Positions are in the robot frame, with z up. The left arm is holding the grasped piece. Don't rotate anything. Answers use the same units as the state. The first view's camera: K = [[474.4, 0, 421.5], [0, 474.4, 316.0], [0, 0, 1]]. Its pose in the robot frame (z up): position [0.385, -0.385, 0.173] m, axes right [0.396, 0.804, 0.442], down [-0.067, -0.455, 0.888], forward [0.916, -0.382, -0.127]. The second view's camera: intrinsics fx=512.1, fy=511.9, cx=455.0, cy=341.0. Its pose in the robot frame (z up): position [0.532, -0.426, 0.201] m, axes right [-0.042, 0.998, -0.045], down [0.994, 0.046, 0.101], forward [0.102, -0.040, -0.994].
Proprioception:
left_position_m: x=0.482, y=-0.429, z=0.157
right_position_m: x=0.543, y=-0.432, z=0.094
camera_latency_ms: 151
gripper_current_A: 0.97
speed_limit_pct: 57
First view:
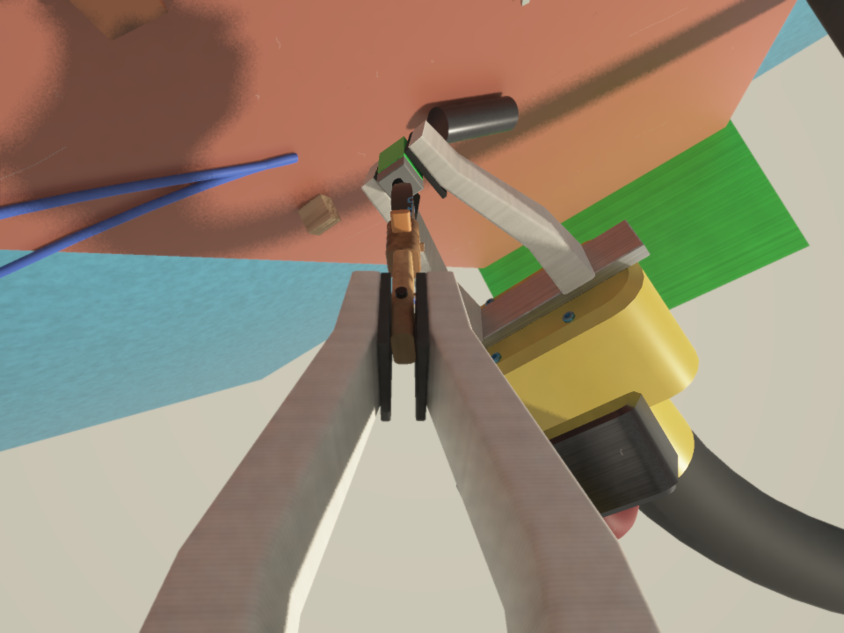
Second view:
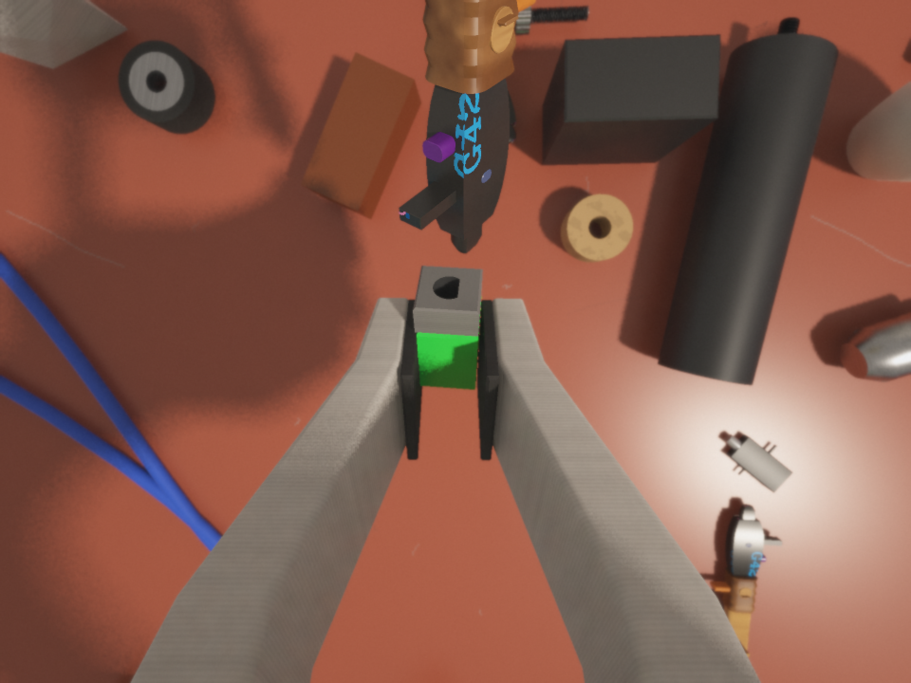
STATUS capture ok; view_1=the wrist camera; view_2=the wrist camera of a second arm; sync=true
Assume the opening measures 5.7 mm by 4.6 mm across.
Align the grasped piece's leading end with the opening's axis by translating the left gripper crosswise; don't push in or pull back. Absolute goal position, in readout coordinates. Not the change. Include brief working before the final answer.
Now at x=0.482, y=-0.429, z=0.157
Move by x=0.001, y=-0.003, z=0.001
x: 0.482 + 0.001 = 0.483
y: -0.429 - 0.003 = -0.432
z: 0.157 + 0.001 = 0.158
So: x=0.483, y=-0.432, z=0.158
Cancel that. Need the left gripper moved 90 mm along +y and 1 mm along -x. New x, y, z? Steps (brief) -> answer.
Now at x=0.482, y=-0.429, z=0.157
Move by x=-0.001, y=0.090, z=0.000
x: 0.482 - 0.001 = 0.481
y: -0.429 + 0.090 = -0.339
z: 0.157 + 0.000 = 0.157
So: x=0.481, y=-0.339, z=0.157
